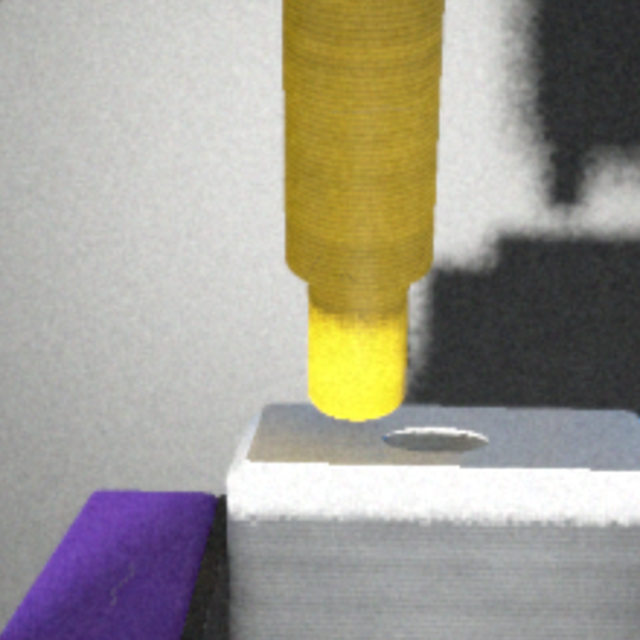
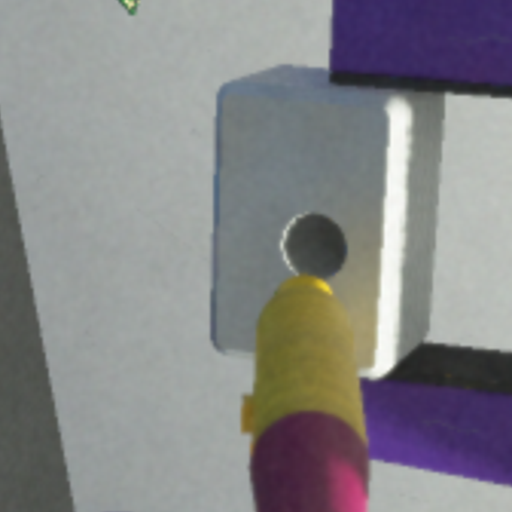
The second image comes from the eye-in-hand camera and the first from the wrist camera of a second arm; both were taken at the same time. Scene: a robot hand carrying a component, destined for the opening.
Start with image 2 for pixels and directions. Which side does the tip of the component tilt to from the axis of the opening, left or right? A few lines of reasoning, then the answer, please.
Tip at (303, 305)
50 mm back along its center line: (309, 454)
If it were straight, that would be at (101, 437)
The difference has a component of 193.0 px right
At about 10.59 px/mm, that's 193.0 / 10.59 = 18.2 mm
Its tail end leans asin(18.2 / 50) = 21° that way, so its tip points left
Answer: left

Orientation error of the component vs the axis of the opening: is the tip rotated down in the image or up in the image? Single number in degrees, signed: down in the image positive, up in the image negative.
0

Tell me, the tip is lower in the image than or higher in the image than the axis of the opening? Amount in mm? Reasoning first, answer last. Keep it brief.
Tip at (303, 305), opening at (314, 247)
Gap along the axis ≈ 3.3 mm
Pushed straight in, it lands at (313, 298)
Its miss has a component of 50.8 px down in the image
Scale that way ≈ 8.73 px/mm
Offset = 50.8 / 8.73 = 5.8 mm
Answer: 5.8 mm lower
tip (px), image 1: (356, 394)
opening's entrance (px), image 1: (435, 440)
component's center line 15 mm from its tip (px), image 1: (359, 207)
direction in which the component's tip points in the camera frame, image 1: [-0.02, 0.80, 0.60]
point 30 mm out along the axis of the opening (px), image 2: (207, 310)
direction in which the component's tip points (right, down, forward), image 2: [0.01, -0.35, 0.94]
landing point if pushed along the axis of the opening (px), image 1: (355, 438)

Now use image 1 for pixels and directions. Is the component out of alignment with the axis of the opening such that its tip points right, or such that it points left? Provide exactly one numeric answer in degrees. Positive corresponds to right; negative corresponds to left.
0
